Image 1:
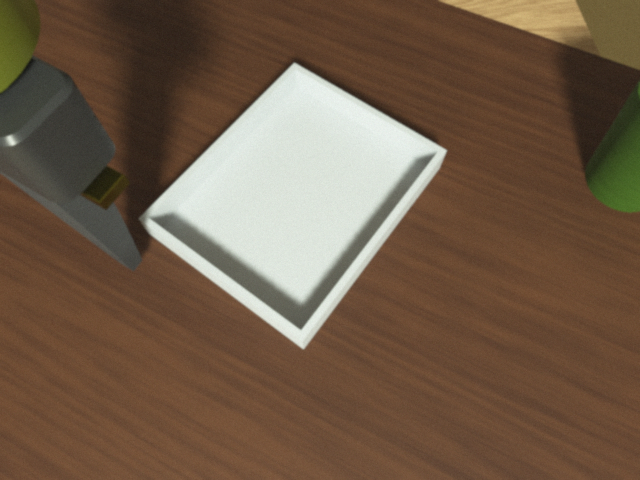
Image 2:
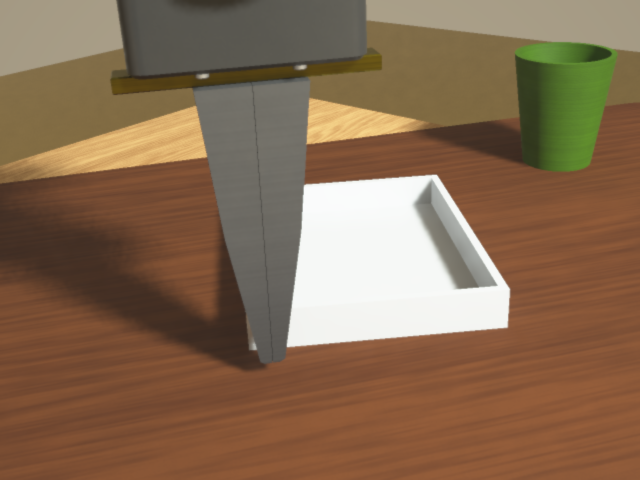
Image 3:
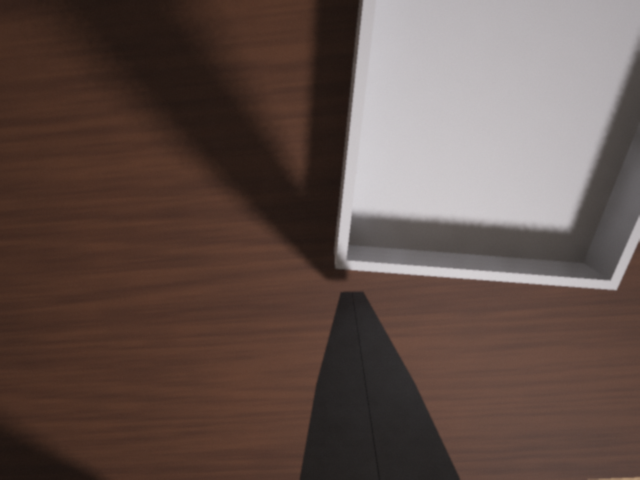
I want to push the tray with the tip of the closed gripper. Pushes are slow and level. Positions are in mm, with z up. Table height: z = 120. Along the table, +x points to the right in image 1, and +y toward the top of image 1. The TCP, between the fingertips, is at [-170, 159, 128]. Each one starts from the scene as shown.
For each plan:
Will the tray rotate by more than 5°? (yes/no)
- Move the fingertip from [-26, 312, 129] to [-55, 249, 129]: no
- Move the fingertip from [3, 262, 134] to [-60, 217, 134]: no
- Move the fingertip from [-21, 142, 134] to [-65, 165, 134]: yes
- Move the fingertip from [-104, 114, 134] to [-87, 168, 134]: no
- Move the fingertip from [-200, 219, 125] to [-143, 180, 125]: yes
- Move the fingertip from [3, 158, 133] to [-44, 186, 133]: no
